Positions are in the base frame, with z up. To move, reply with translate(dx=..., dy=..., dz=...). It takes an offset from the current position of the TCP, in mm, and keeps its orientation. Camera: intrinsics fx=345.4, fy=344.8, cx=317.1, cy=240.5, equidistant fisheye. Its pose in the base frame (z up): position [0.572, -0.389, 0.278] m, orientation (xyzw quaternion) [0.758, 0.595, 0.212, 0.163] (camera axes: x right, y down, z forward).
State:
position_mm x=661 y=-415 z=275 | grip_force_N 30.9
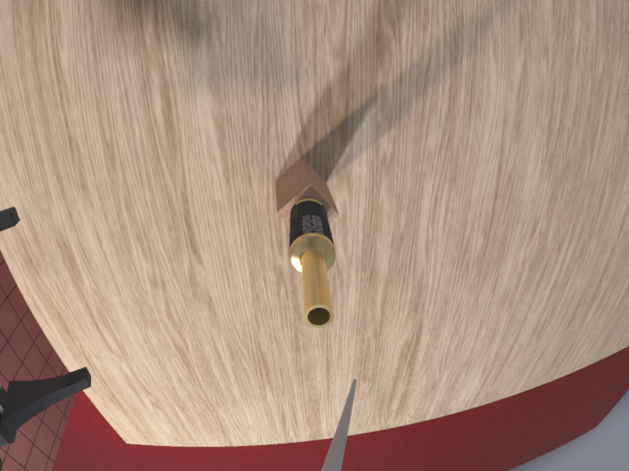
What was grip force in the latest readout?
30.9 N
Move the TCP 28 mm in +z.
translate(dx=0, dy=0, dz=28)
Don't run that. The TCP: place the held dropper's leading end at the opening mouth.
translate(dx=-4, dy=-8, dz=-31)
